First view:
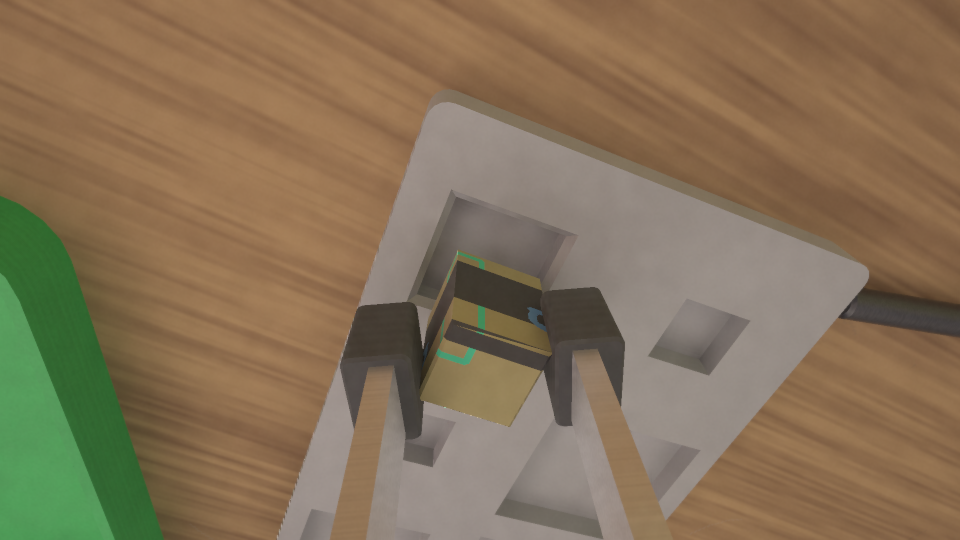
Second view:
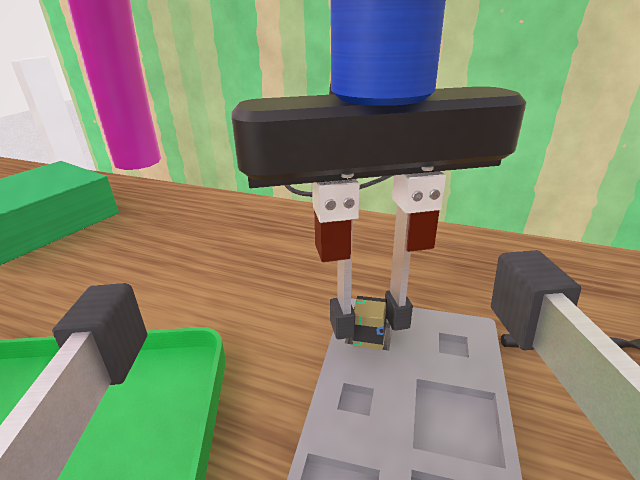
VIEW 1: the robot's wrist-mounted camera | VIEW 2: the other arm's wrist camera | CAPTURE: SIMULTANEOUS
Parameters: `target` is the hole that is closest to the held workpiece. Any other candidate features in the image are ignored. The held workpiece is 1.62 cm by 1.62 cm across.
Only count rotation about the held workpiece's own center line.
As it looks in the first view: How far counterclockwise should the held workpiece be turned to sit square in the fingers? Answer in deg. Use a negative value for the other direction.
26
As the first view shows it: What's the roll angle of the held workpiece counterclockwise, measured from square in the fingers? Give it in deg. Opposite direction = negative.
-26
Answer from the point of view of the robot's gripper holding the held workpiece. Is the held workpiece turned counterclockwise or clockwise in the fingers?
clockwise
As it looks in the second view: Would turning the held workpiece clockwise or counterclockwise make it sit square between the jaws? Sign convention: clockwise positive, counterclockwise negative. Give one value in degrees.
-26
